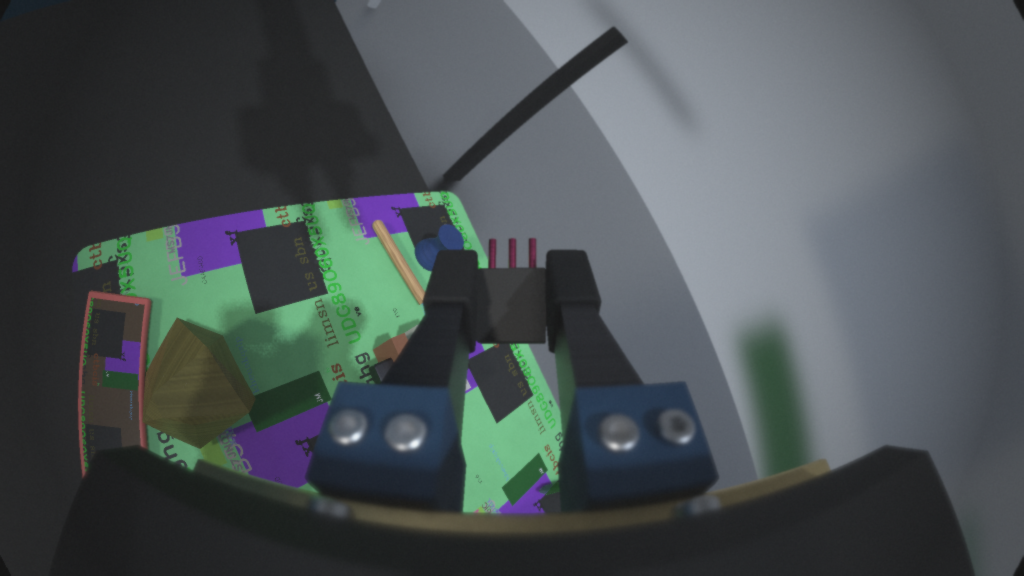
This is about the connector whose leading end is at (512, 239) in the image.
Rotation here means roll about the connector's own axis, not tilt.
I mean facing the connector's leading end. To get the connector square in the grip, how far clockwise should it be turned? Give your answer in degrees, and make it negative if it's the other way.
-4.2
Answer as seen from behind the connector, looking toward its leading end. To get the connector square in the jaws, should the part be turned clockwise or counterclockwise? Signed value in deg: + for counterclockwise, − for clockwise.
-4.2
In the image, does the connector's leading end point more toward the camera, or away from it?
away
